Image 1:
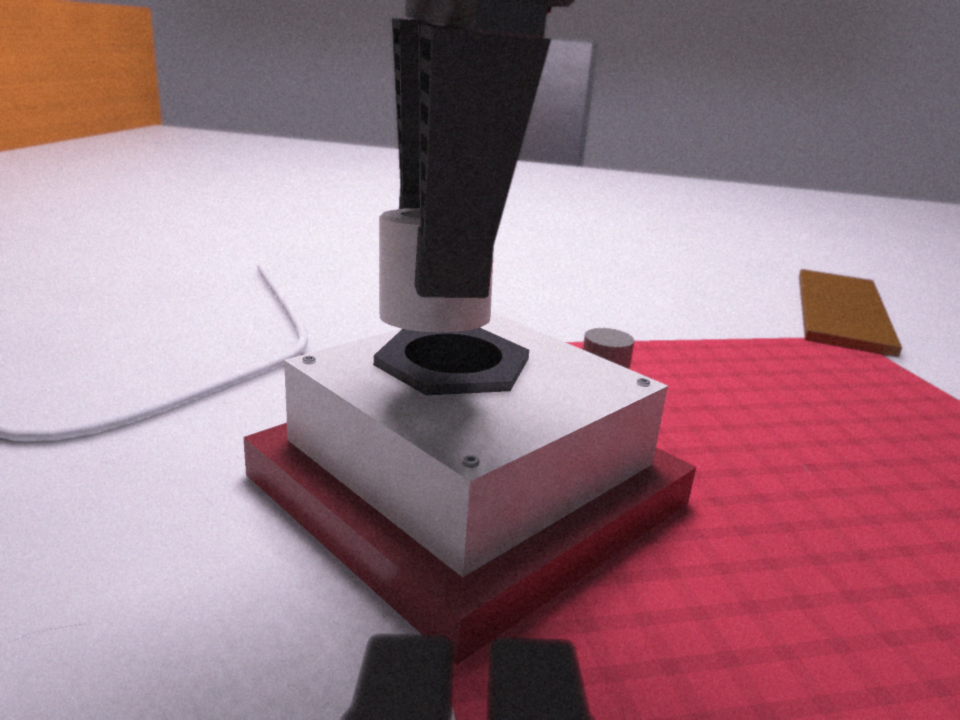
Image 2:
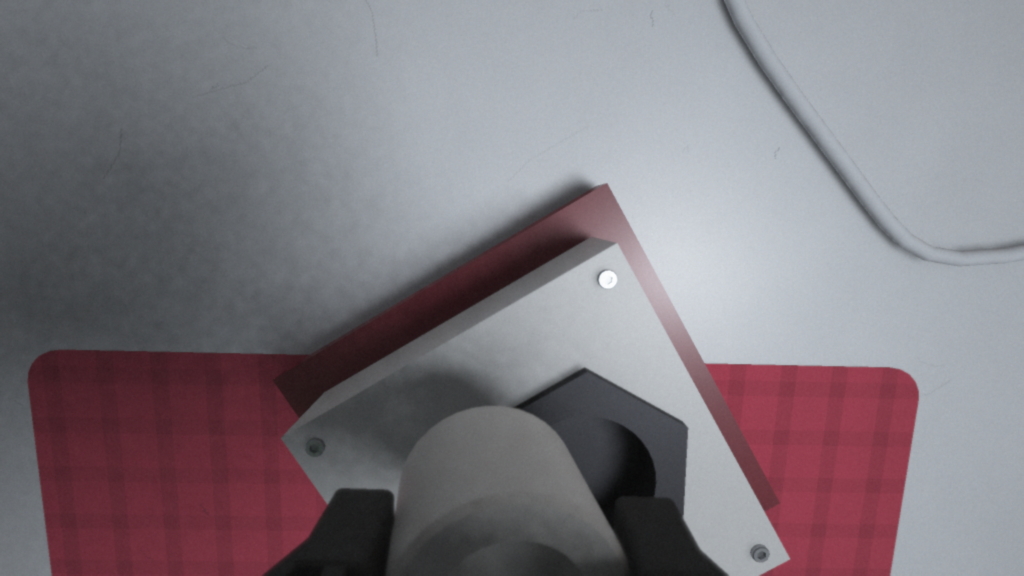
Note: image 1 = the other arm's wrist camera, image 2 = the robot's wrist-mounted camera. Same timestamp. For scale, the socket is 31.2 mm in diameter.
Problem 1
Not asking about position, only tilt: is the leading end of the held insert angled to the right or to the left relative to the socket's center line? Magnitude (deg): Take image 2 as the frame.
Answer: left, 6.4°
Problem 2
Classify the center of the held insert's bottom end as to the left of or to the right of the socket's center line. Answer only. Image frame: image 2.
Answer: left
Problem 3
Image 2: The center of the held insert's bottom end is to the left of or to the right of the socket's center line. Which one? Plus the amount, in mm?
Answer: left, 19 mm
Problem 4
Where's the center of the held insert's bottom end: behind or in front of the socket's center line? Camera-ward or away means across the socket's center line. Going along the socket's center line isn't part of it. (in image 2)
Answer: in front
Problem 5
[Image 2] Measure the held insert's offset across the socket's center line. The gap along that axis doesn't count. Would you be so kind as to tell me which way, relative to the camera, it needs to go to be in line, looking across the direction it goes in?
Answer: Away from the camera
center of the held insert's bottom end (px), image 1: (435, 316)
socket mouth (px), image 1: (453, 352)
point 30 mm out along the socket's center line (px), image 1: (459, 261)
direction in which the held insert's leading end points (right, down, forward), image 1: [-0.04, 0.95, 0.30]
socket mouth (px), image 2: (585, 484)
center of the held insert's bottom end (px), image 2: (488, 490)
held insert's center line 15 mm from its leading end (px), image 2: (499, 545)
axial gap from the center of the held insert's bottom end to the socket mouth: 20 mm
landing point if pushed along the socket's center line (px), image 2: (490, 438)
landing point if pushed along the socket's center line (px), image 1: (432, 382)
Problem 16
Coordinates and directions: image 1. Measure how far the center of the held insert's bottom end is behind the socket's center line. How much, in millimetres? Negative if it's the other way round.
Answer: -22
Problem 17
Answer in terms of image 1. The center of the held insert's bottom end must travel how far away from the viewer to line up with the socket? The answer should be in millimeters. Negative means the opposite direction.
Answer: 22
